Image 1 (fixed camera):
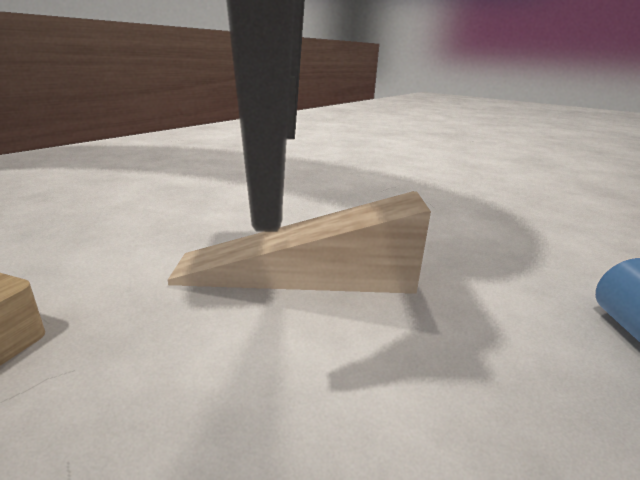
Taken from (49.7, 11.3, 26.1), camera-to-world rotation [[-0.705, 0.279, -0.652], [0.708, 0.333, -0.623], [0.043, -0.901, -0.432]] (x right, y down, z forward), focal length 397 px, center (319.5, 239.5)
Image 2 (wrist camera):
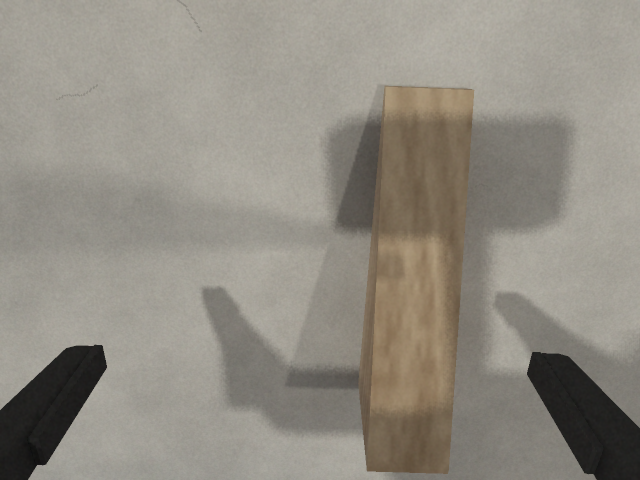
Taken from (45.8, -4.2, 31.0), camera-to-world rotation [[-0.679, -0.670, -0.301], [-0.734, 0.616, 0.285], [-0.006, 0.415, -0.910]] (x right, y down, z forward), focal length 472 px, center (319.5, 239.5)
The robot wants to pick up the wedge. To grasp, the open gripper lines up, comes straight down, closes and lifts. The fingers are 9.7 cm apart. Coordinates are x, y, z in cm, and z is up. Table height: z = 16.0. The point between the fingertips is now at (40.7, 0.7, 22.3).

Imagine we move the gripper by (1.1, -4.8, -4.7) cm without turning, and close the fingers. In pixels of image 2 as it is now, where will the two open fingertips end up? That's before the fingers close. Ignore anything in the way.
(247, 134) and (588, 140)

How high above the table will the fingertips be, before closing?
1.5 cm

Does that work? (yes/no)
no
